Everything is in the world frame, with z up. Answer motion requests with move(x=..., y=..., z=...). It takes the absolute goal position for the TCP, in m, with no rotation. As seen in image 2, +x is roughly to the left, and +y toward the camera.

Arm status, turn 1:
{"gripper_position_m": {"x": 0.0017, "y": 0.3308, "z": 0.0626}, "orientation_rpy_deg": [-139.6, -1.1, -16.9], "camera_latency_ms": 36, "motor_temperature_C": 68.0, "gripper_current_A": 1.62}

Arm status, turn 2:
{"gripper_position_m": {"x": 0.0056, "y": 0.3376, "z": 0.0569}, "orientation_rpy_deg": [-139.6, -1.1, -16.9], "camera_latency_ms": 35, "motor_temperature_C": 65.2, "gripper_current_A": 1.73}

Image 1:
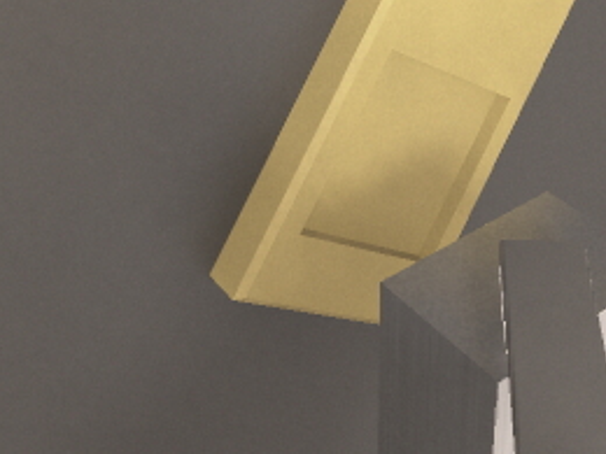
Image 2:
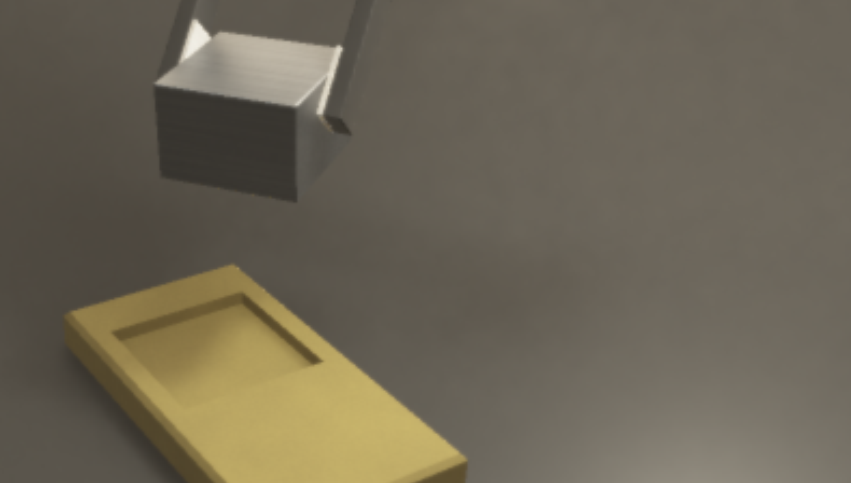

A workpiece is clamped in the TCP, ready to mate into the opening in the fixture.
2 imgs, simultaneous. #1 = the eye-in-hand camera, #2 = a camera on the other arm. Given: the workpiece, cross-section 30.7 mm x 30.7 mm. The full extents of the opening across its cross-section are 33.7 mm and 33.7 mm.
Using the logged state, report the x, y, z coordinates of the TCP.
{"x": 0.0056, "y": 0.3376, "z": 0.0569}
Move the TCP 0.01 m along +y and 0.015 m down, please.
move(x=0.0056, y=0.3476, z=0.0419)
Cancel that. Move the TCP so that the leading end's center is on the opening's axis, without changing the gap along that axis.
move(x=0.0121, y=0.3565, z=0.0569)
